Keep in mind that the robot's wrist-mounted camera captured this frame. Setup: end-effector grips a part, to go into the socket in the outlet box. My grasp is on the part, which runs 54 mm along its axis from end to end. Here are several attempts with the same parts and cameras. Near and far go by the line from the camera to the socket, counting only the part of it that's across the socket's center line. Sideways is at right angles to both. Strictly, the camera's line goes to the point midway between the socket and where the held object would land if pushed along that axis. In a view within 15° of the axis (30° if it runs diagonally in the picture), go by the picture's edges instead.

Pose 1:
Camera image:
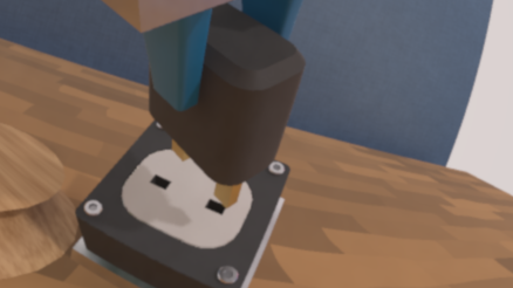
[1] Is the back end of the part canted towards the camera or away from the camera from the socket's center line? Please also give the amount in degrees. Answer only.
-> 0.6° towards

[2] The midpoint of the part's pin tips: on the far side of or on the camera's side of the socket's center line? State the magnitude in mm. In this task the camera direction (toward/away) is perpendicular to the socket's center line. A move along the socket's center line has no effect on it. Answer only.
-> 3.7 mm to the camera's side

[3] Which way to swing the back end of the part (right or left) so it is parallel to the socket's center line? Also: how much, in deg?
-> 0.2° right

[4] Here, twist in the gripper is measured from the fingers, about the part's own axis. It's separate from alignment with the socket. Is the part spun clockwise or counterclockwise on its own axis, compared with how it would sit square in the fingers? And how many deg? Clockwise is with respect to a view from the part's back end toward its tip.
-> 0.1° clockwise

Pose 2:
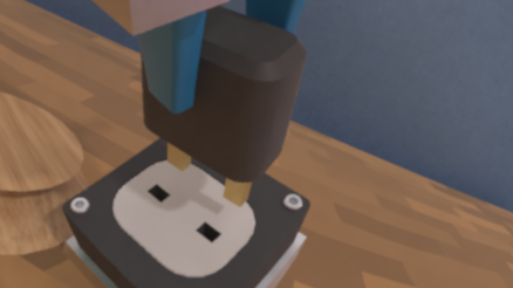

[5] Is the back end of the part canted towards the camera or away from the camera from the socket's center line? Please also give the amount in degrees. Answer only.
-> 1.8° away

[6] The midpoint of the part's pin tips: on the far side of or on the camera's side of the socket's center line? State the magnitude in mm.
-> 6.0 mm to the far side

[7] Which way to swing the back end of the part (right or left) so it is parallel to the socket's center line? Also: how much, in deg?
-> 1.6° left

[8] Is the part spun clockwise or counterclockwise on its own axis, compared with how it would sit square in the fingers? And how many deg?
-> 14.3° counterclockwise

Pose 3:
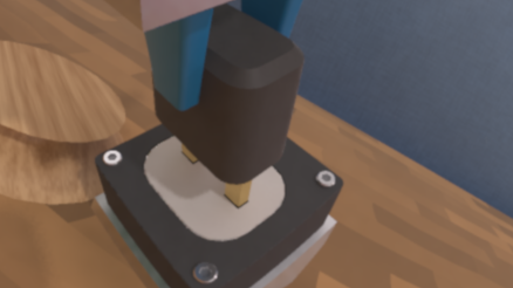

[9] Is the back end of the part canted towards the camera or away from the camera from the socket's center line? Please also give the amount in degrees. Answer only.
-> 0.0°

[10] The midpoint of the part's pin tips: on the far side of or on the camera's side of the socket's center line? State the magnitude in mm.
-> 0.0 mm

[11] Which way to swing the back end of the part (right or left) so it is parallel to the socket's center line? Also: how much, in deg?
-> 0.0°

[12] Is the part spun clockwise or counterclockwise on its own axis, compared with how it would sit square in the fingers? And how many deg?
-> 0.0°

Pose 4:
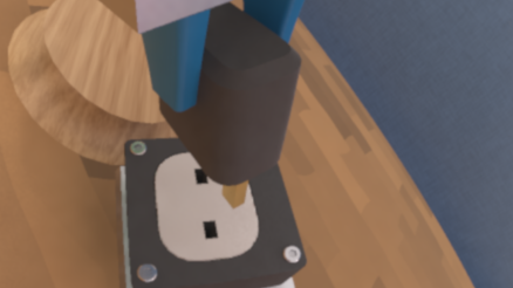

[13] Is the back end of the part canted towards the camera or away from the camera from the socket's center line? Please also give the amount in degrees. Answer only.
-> 5.9° away

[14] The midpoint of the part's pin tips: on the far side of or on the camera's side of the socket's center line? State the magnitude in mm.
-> 0.1 mm to the far side

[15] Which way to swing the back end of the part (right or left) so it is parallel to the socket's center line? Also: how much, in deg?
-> 6.9° right

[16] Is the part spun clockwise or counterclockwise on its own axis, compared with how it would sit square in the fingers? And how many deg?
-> 7.5° clockwise

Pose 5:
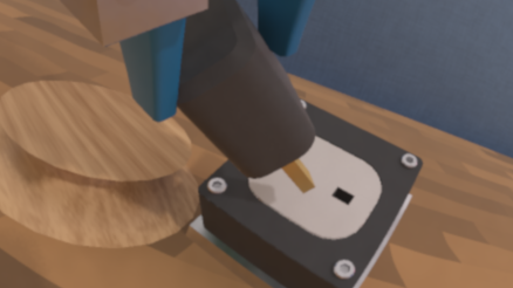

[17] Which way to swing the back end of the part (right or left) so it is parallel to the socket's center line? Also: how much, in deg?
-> 28.4° right

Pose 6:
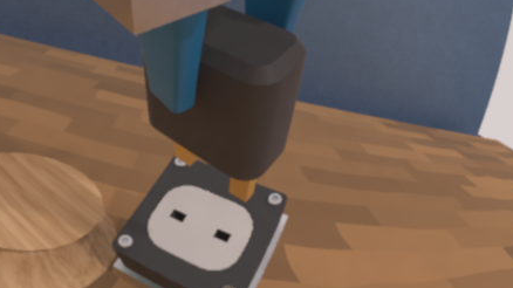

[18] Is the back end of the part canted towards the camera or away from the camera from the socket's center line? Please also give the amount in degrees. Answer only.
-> 4.9° away

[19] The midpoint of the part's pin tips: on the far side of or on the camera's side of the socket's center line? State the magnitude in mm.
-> 6.8 mm to the camera's side

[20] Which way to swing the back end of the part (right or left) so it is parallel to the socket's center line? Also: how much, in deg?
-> 2.4° left

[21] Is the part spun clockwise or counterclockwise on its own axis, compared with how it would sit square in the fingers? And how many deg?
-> 12.4° counterclockwise

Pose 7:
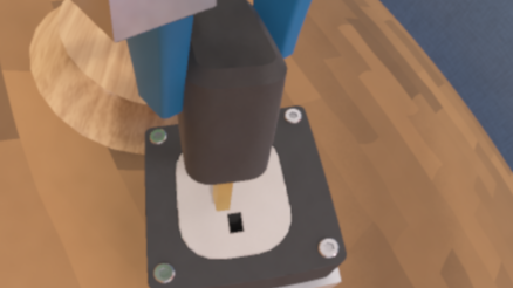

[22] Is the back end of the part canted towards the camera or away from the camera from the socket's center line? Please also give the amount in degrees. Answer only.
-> 10.6° away

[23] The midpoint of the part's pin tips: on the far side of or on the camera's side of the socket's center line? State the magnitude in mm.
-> 4.5 mm to the far side

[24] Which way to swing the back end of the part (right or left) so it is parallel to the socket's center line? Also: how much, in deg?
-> 8.6° left

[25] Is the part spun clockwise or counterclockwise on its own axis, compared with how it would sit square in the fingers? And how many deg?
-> 29.7° clockwise

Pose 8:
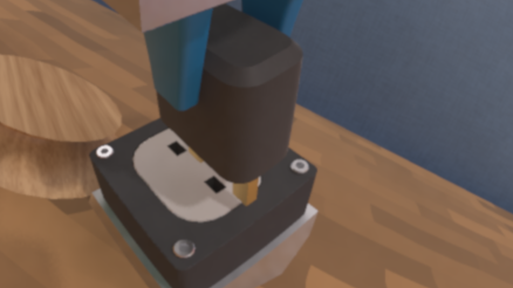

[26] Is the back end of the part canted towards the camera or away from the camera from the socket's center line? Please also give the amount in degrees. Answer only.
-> 2.7° towards

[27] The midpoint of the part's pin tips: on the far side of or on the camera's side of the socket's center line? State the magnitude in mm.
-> 10.2 mm to the camera's side

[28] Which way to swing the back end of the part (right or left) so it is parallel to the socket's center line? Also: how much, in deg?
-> 0.6° right

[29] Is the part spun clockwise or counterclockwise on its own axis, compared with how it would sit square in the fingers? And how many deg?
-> 0.0°
